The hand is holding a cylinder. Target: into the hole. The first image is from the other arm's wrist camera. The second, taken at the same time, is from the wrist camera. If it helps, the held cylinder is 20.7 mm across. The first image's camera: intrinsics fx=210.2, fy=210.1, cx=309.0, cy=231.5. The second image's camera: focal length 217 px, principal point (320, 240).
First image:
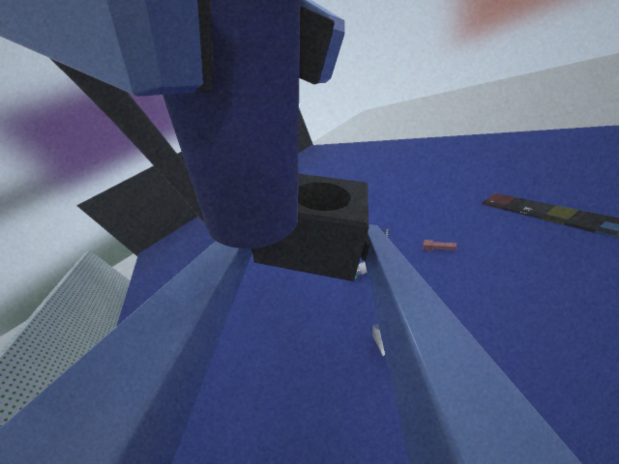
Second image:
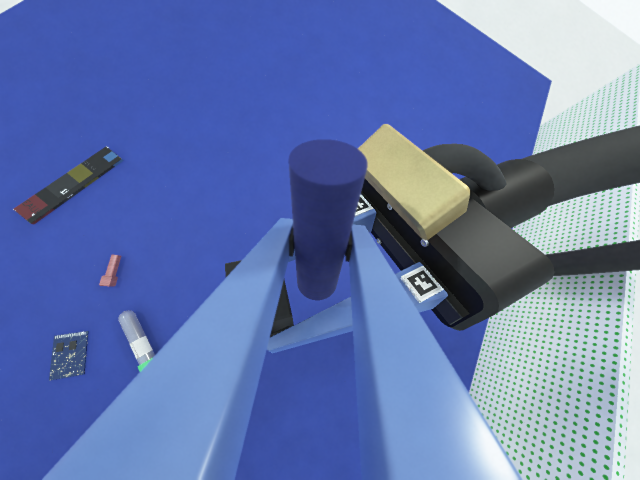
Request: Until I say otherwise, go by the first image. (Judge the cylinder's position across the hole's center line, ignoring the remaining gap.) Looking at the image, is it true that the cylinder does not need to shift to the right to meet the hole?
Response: No
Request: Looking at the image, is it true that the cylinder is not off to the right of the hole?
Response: Yes
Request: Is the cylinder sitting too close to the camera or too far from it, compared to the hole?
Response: Too close
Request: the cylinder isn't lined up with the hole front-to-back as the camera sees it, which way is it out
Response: forward, toward the camera
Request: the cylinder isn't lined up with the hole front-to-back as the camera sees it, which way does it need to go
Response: back, away from the camera
